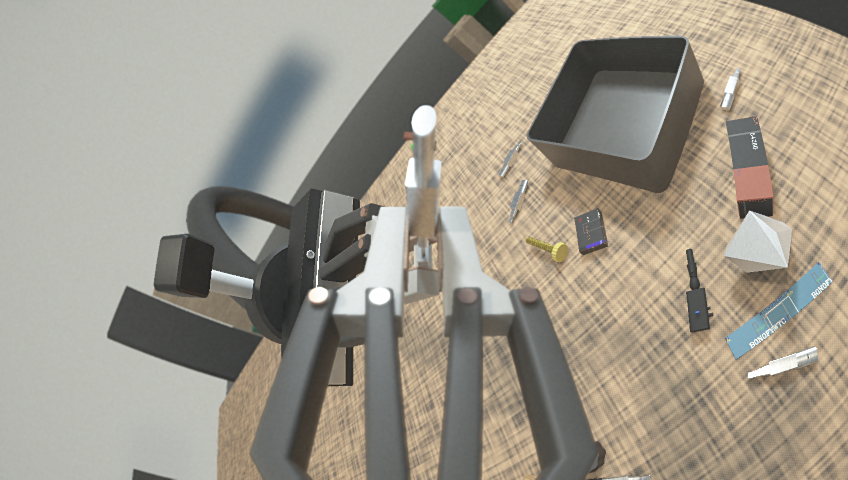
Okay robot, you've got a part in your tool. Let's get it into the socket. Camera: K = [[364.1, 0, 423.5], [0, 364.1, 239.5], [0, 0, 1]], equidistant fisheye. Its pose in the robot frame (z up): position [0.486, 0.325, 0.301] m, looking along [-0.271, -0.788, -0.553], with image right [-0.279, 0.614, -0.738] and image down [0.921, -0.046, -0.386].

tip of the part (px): (423, 253)
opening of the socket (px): (423, 250)
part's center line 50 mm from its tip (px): (424, 139)
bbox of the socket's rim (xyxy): [421, 243, 424, 257]
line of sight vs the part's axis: 33°
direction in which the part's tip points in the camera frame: [-0.01, 0.57, 0.82]
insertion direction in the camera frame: [0.00, 0.28, 0.96]
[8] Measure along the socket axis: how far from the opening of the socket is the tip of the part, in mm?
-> Unclear from nearly end-on: about 0 to 6 mm. A side view would help.
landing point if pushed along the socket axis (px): (423, 253)
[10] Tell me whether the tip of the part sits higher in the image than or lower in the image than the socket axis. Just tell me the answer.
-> lower
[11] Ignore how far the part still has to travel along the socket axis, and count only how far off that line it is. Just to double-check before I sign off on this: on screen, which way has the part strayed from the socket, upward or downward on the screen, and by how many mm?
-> Downward, 1 mm
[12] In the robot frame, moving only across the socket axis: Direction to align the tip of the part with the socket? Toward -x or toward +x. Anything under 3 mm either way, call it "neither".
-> neither
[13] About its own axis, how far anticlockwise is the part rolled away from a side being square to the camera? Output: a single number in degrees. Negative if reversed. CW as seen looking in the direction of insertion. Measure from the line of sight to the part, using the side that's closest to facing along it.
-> -5
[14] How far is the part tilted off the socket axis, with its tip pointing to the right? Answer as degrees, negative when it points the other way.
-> 0
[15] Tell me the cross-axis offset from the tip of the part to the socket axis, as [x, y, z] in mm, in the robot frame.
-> [-1.1, -0.2, 0.2]
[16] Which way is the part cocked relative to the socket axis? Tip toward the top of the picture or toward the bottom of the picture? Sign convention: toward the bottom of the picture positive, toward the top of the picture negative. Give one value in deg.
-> 18
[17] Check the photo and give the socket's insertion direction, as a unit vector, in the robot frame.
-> [0.00, -0.77, -0.64]
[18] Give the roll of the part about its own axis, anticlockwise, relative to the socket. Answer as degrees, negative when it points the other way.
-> -6
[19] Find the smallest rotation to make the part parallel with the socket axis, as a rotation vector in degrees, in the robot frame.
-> [-5, 11, -14]
